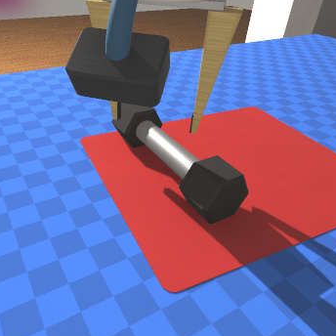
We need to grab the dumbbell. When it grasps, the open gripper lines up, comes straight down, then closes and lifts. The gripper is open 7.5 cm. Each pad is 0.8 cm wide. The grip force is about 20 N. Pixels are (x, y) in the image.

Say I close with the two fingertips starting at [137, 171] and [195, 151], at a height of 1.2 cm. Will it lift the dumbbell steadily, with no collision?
Yes.
